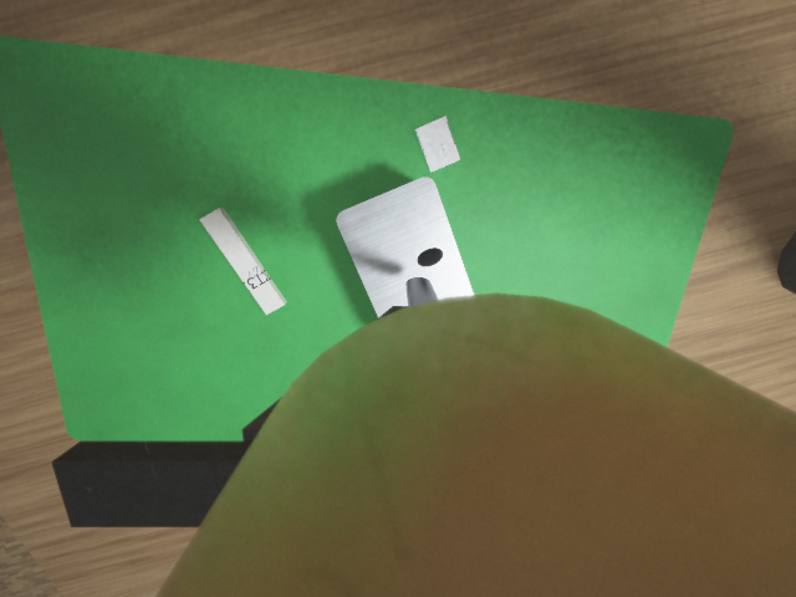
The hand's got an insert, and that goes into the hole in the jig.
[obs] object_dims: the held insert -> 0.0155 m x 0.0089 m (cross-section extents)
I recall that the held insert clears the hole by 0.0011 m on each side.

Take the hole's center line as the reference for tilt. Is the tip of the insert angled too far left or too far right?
Too far right
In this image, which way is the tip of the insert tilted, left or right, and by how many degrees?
Right, 5 degrees
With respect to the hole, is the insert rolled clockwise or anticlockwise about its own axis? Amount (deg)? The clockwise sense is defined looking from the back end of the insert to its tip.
clockwise, 22°
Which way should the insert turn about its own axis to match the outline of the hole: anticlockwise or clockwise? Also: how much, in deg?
anticlockwise, 22°
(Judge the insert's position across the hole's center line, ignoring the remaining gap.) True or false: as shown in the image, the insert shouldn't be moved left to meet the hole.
True
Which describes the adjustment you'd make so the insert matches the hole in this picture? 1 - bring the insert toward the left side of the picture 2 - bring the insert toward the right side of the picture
2
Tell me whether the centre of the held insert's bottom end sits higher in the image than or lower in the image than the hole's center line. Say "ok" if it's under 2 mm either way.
lower
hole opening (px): [430, 257]
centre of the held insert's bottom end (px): [418, 284]
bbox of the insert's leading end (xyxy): [405, 277, 430, 291]
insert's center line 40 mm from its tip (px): [423, 301]
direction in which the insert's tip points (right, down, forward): [0.00, -0.25, 0.97]
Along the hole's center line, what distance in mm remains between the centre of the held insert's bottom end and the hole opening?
Can't tell exactly from nearly end-on: probably 11 to 34 mm. A side view would help.
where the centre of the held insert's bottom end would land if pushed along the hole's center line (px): [413, 276]
